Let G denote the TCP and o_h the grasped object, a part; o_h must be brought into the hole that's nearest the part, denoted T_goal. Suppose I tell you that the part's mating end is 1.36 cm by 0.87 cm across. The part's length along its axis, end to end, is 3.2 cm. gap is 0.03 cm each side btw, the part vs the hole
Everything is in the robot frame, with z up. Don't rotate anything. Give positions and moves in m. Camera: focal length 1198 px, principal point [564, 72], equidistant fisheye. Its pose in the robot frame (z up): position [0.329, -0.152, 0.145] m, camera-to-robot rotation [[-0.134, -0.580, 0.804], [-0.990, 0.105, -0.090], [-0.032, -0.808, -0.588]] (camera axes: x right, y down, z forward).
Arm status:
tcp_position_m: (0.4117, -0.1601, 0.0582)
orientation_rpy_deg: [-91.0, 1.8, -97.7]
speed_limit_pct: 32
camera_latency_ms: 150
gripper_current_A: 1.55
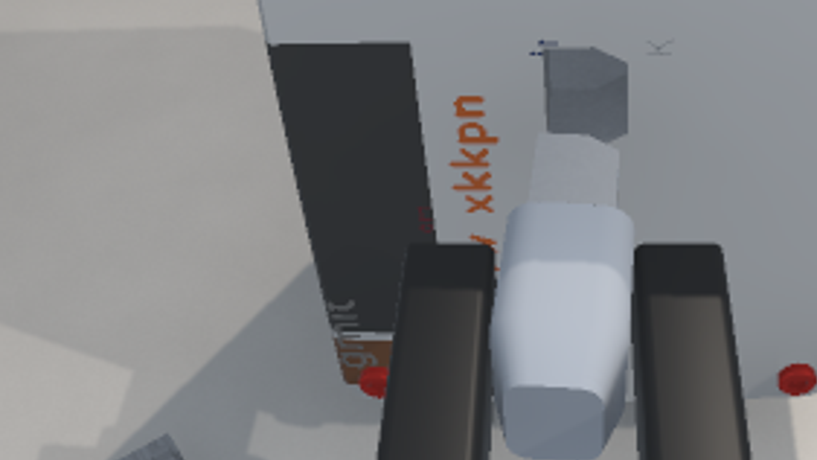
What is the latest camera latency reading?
150 ms
